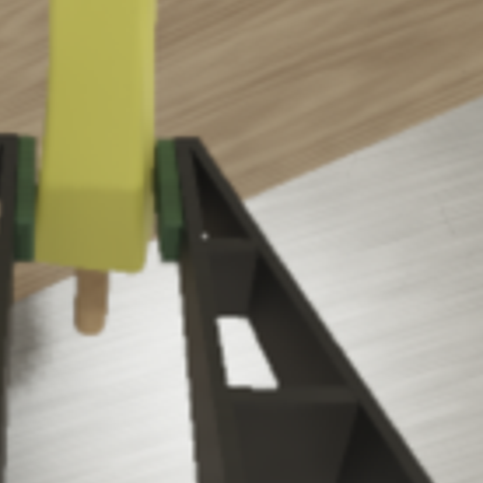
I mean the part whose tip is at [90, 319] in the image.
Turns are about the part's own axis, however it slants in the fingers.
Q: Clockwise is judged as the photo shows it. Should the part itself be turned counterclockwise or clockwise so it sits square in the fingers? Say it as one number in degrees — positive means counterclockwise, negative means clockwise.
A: 10
